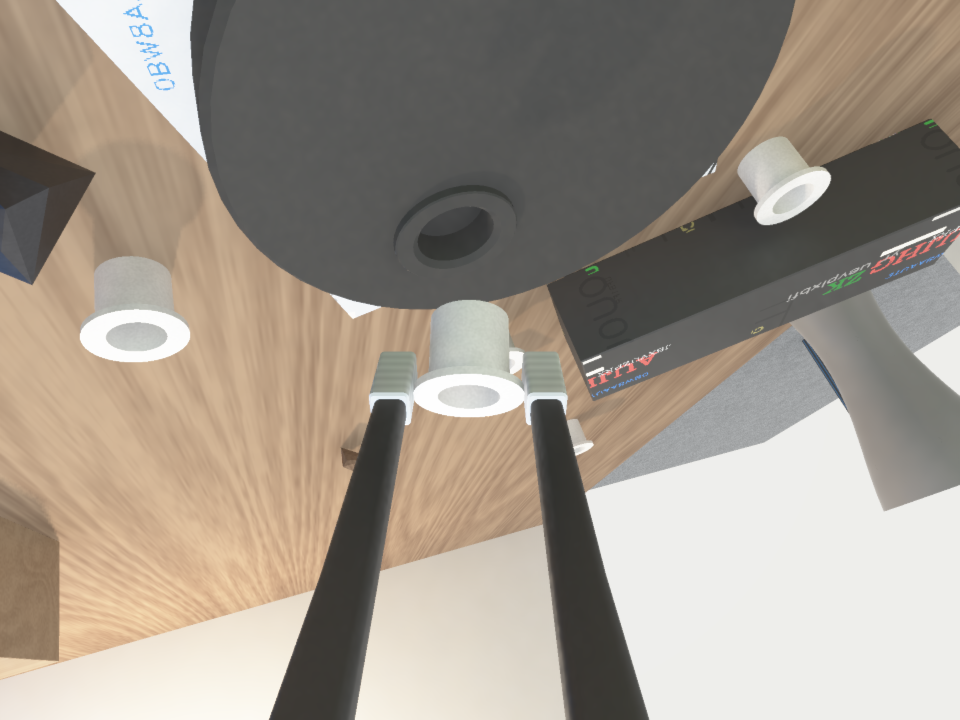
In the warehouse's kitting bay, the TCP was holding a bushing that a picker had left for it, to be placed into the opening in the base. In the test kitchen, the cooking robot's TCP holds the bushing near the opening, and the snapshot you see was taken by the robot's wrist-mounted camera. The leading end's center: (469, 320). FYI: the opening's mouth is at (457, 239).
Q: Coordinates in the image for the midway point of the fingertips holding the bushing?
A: (469, 366)
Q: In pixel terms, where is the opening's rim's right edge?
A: (495, 225)
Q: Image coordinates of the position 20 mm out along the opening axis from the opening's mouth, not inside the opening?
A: (480, 300)
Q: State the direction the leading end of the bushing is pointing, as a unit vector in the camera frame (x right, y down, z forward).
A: [0.00, -0.90, 0.44]
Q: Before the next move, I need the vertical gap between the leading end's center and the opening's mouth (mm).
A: 23
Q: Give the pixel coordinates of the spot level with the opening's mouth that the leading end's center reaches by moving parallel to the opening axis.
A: (444, 250)
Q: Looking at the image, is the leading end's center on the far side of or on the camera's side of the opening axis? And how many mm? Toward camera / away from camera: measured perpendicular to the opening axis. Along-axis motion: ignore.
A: 3 mm to the far side
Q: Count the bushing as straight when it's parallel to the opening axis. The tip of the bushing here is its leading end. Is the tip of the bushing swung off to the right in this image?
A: Yes.
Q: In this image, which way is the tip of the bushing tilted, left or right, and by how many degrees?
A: Right, 18 degrees
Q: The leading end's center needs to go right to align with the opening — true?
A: Yes
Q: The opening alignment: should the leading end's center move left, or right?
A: Right
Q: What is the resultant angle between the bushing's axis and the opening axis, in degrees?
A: 18
